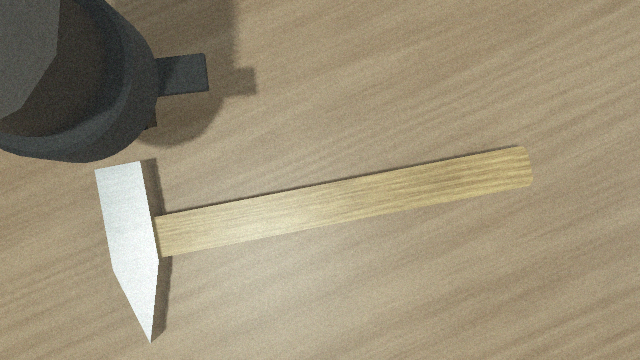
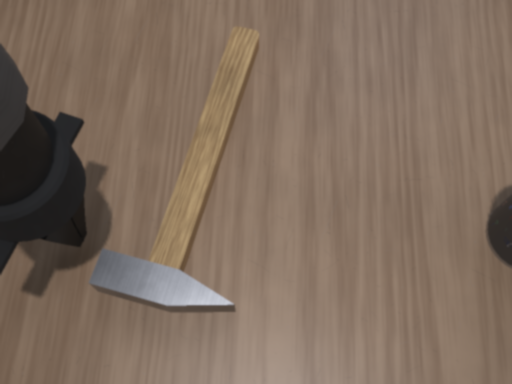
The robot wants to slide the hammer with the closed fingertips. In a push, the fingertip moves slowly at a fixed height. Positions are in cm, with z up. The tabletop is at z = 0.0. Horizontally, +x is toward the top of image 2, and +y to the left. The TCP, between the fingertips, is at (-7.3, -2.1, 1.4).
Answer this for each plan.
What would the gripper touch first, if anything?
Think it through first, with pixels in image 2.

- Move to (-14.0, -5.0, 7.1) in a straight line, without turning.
Path of the gripper's tip: (74, 237) to (81, 302)
Height above the table: 1.4 cm to 7.1 cm
Nothing is in the way.
Answer: Nothing
